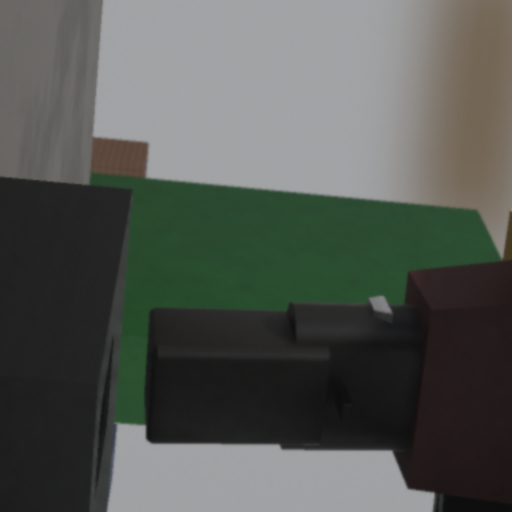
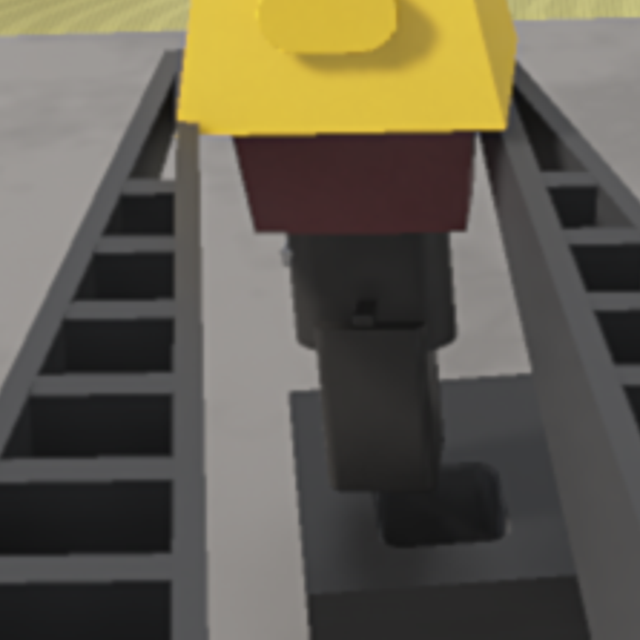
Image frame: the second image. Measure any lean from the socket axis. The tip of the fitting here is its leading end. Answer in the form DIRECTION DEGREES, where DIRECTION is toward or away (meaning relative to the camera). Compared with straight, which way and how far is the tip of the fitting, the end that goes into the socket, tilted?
toward 5
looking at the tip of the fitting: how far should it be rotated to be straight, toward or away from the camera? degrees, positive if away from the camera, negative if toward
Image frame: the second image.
+5°
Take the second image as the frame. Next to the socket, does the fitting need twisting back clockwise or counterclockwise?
counterclockwise
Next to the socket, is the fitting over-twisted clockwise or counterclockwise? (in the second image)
clockwise
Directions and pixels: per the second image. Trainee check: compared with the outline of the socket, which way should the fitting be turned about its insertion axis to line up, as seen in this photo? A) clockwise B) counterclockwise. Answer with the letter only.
B
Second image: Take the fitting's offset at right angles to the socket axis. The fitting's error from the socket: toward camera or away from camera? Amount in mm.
Away from camera, 0.9 mm.
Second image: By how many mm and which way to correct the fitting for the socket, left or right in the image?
4.6 mm right
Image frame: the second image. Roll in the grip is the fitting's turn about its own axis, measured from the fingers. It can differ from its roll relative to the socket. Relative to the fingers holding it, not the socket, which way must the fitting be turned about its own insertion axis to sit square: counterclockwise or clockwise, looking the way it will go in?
Counterclockwise
